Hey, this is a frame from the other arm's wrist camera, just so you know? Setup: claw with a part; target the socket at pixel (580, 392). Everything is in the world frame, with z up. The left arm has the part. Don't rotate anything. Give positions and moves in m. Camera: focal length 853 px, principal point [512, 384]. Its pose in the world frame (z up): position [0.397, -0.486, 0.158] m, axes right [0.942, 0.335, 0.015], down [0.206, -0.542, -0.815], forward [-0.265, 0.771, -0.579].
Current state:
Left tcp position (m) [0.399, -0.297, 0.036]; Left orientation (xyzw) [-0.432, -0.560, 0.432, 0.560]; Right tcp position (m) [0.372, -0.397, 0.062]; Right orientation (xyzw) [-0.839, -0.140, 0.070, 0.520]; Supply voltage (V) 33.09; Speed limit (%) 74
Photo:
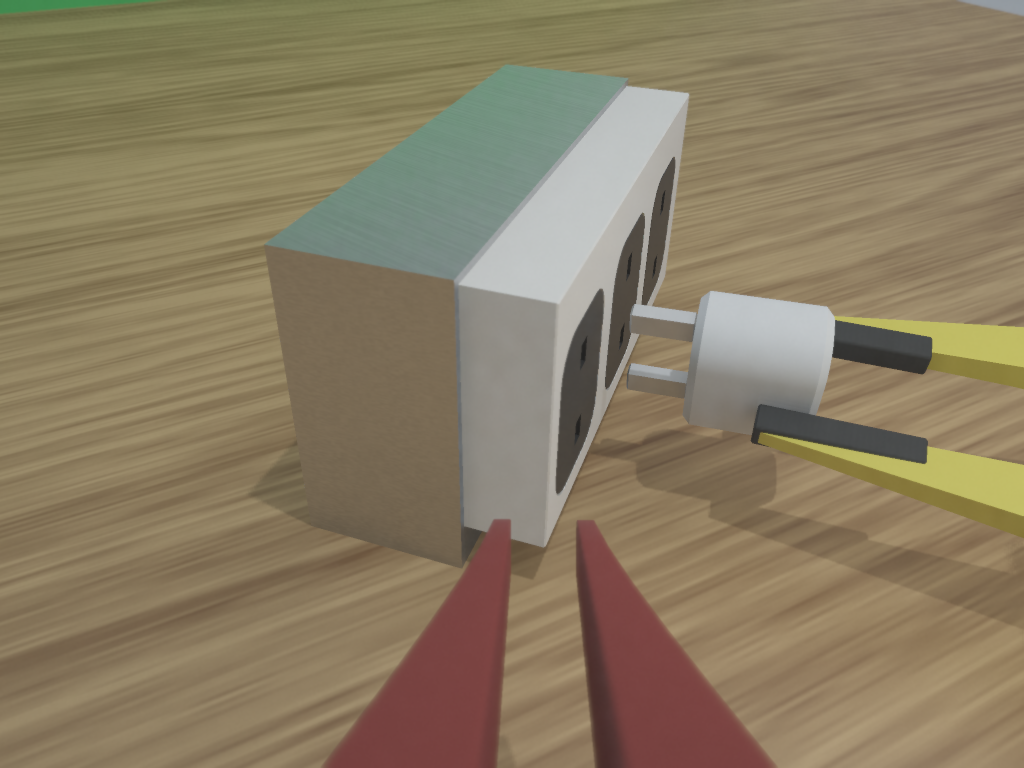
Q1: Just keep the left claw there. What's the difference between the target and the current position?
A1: [0.000, 0.000, 0.000]
